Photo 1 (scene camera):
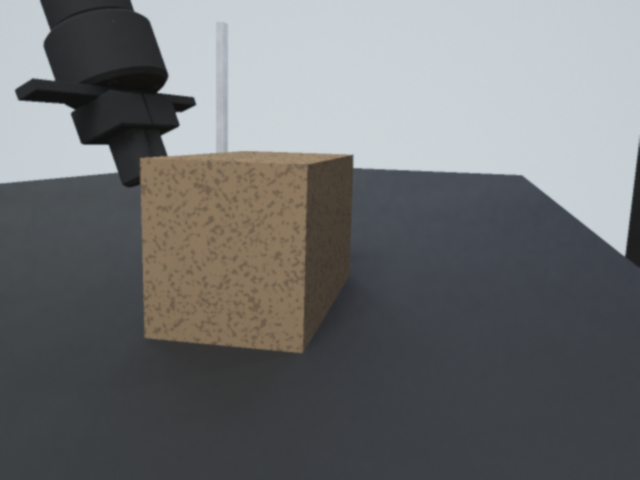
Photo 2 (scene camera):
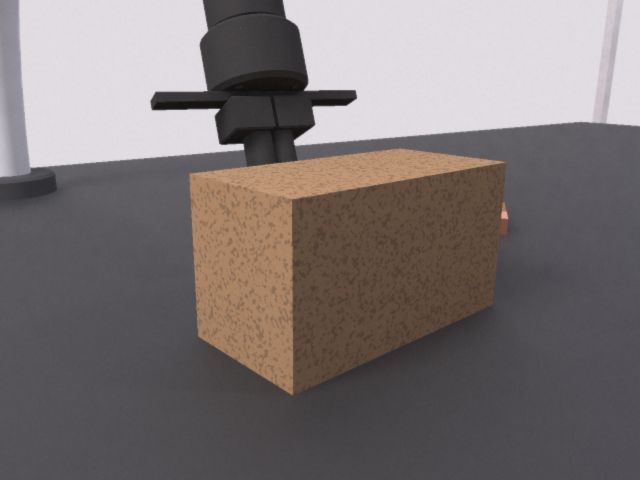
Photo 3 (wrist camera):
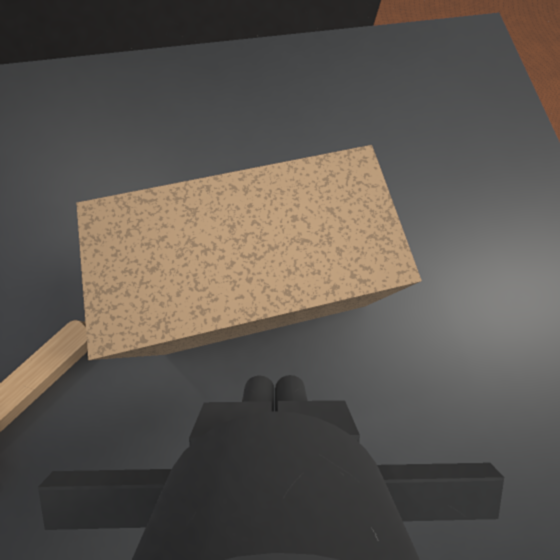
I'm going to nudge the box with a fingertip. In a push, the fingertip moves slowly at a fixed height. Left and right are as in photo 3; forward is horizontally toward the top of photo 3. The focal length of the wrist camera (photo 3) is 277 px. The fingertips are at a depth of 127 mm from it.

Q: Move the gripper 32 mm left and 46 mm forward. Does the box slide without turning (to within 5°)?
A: No.

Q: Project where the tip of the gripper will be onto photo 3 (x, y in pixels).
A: [209, 296]

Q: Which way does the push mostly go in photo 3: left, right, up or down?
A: up

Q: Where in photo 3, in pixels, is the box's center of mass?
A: [252, 265]

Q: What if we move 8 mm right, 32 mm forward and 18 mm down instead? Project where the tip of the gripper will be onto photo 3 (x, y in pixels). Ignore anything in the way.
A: [289, 326]

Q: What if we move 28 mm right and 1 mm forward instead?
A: [336, 393]

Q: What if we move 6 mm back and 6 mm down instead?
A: [274, 408]
